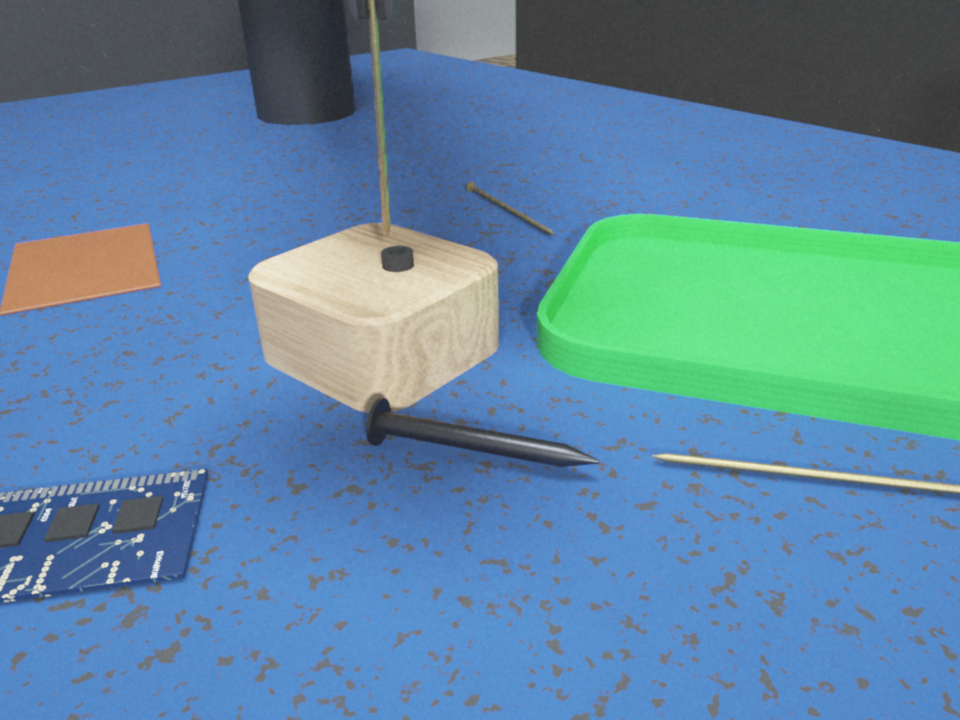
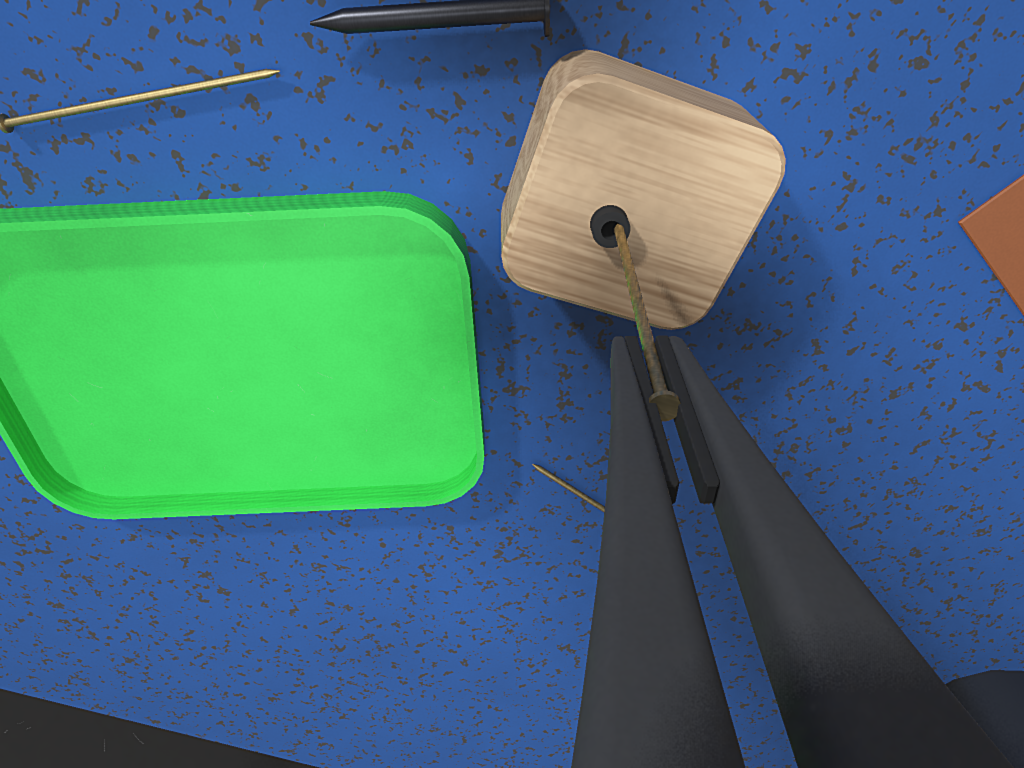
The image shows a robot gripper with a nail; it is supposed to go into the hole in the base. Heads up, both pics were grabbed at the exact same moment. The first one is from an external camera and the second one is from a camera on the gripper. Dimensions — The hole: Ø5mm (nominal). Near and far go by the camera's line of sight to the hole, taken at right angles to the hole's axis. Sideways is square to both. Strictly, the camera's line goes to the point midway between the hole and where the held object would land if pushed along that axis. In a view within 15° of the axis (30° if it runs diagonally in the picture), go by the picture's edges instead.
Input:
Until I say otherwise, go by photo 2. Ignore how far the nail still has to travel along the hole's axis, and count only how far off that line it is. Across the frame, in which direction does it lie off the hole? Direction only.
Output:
right
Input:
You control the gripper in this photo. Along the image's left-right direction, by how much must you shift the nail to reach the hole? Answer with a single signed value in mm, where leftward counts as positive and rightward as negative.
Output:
+1.9 mm
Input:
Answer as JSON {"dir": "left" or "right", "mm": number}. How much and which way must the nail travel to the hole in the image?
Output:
{"dir": "left", "mm": 1.9}
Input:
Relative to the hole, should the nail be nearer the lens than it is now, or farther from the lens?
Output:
Farther
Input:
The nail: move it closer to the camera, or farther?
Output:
Farther
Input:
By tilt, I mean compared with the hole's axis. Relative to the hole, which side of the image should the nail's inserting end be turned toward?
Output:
Left
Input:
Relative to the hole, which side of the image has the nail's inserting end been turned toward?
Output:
Right
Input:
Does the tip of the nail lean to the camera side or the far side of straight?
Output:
It leans to the far side, by 4°.
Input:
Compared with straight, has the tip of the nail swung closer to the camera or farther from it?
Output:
farther
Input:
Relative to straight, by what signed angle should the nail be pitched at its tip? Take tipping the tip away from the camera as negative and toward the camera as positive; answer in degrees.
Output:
+4°
